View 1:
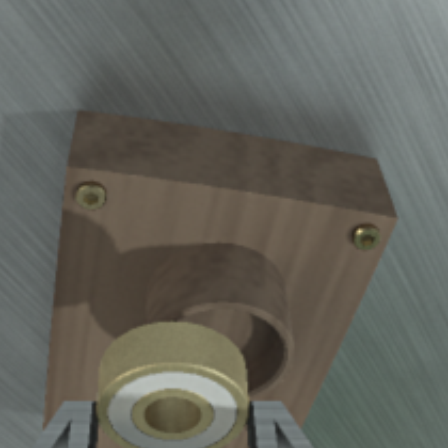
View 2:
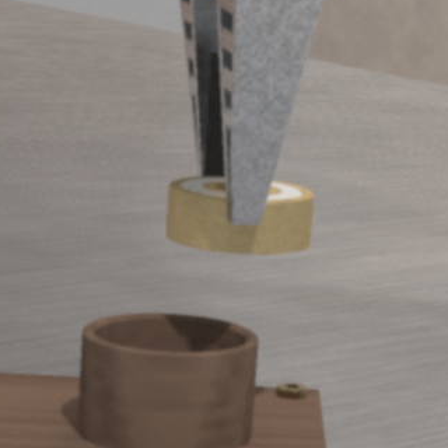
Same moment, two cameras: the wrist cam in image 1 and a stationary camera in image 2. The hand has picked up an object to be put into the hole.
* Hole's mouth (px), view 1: [219, 358]
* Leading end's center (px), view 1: [172, 373]
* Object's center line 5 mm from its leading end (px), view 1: [172, 395]
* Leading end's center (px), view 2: [238, 239]
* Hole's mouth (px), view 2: [171, 332]
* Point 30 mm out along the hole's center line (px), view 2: [181, 167]
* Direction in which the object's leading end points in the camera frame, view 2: [-0.10, 0.98, 0.19]
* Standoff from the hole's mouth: 15 mm
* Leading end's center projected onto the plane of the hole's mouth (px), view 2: [233, 321]
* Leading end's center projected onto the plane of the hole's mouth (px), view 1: [172, 313]
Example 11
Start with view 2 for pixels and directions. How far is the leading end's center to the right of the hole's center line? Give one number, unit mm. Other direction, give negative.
+11
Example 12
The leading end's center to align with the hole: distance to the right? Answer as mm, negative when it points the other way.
-11
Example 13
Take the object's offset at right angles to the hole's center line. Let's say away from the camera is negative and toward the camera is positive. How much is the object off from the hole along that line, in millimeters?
-12 mm
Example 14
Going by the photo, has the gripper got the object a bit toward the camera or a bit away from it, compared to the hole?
A bit away from the camera, 12 mm.
